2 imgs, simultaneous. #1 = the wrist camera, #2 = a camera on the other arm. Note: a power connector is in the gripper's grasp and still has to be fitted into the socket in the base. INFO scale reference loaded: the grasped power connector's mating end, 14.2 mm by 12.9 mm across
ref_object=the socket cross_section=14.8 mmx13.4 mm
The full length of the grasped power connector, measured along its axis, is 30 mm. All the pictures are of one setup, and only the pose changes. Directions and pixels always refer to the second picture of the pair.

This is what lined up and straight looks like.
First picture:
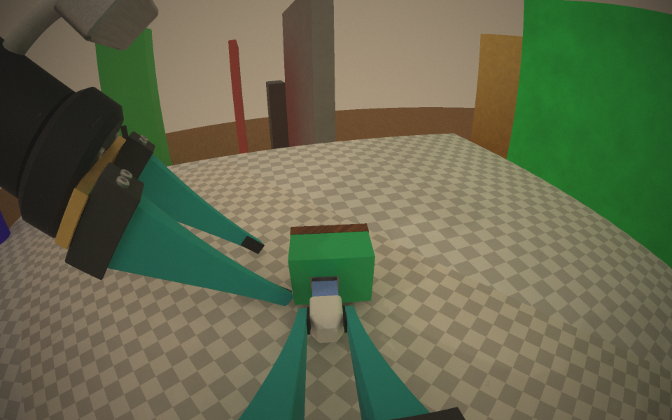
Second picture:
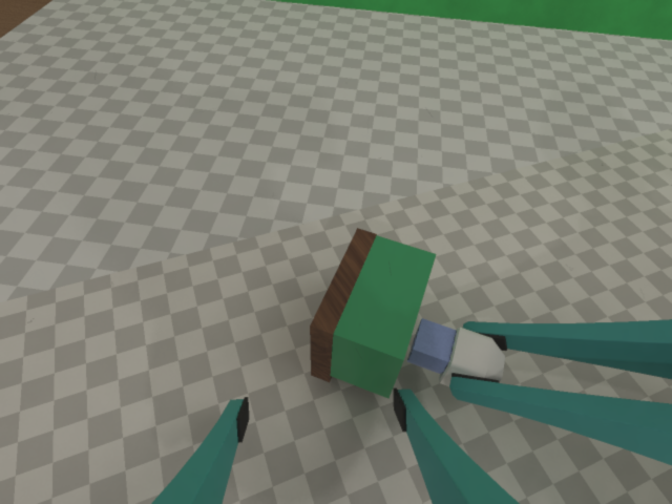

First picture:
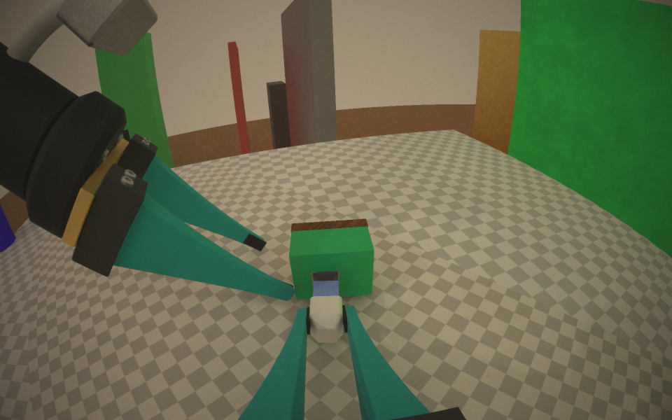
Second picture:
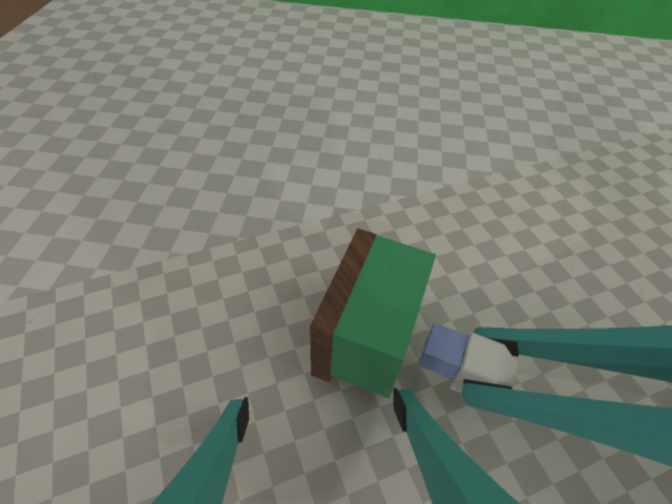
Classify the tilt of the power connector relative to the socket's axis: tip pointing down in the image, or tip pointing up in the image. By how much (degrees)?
2 degrees up

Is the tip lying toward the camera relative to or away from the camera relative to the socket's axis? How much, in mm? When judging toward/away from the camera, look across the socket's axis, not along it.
0.0 mm

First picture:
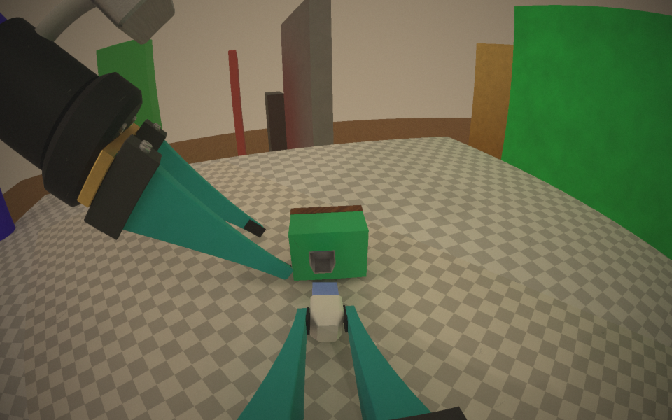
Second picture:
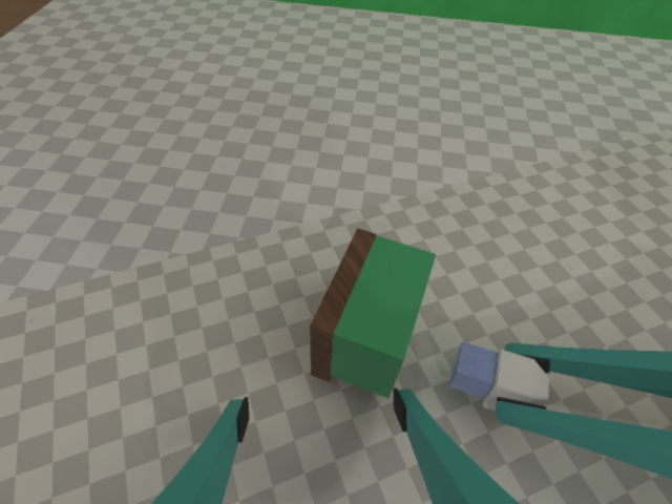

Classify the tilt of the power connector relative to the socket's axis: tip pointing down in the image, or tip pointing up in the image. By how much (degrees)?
2 degrees down

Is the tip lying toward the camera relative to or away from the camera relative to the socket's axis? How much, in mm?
5.4 mm away

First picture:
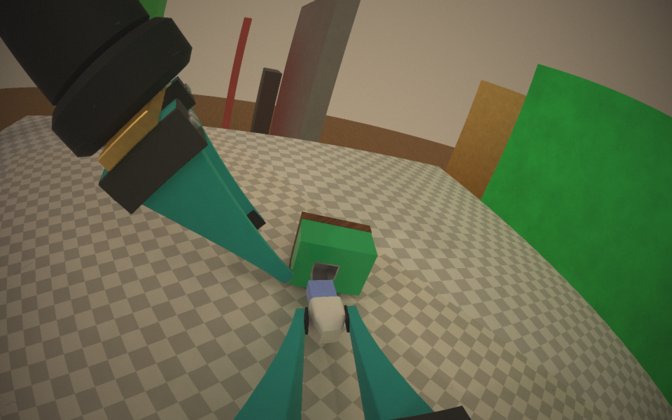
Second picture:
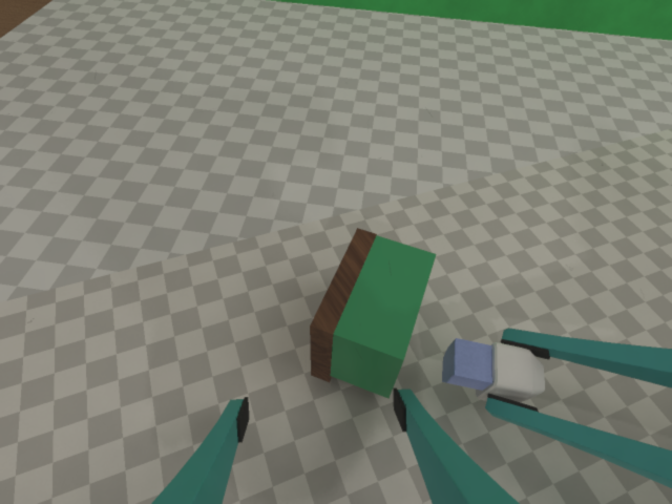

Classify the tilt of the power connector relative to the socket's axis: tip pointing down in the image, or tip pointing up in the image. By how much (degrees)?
8 degrees down

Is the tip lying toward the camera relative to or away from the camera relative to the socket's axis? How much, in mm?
4.0 mm toward

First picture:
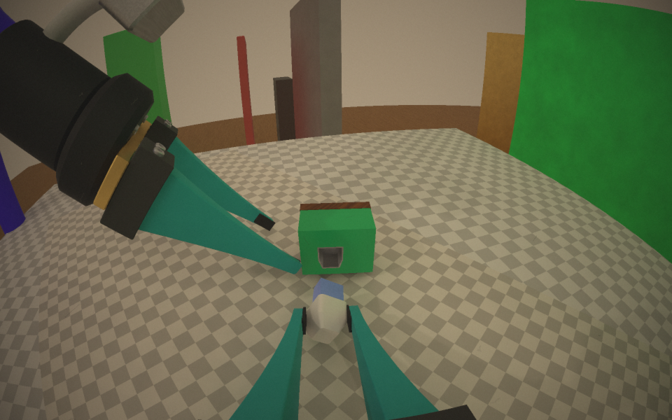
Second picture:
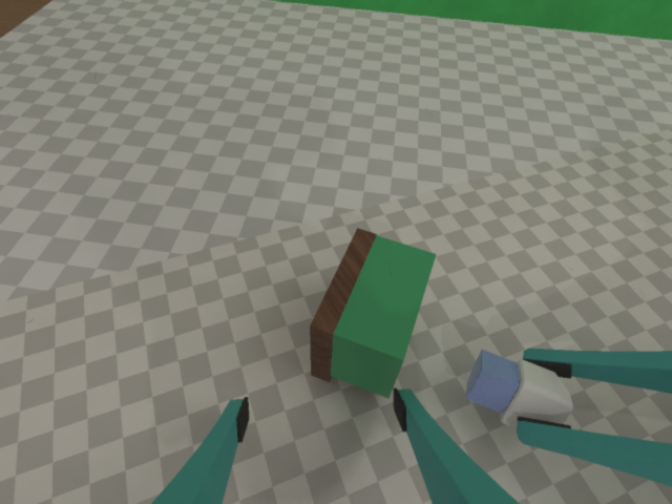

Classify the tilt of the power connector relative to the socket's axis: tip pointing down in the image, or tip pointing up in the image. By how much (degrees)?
2 degrees up

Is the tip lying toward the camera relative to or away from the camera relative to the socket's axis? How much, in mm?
0.1 mm toward
